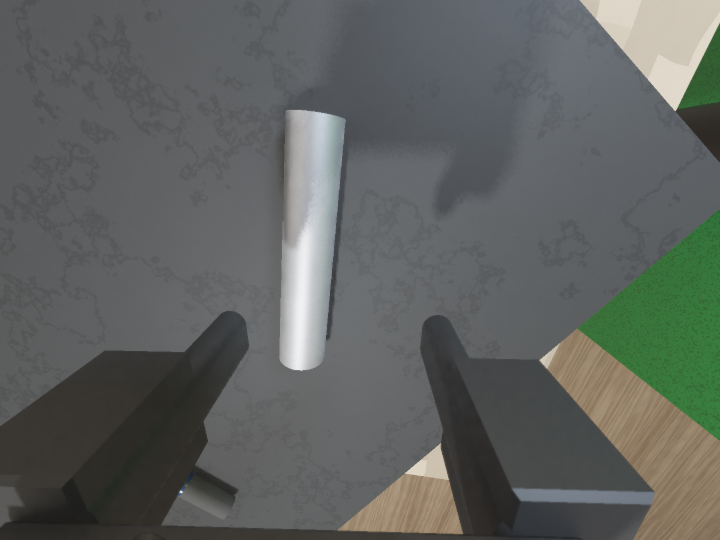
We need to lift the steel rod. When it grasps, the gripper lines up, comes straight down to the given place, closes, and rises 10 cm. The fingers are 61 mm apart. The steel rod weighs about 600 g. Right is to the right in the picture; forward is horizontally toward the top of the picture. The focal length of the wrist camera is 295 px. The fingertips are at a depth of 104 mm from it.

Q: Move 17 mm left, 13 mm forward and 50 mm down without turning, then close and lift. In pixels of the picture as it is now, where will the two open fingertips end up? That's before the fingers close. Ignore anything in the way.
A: (249, 254) and (371, 257)

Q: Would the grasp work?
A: No

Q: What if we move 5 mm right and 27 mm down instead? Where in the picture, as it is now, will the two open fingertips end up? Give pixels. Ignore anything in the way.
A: (282, 299) and (421, 301)

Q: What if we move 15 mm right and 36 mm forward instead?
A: (282, 234) and (478, 237)
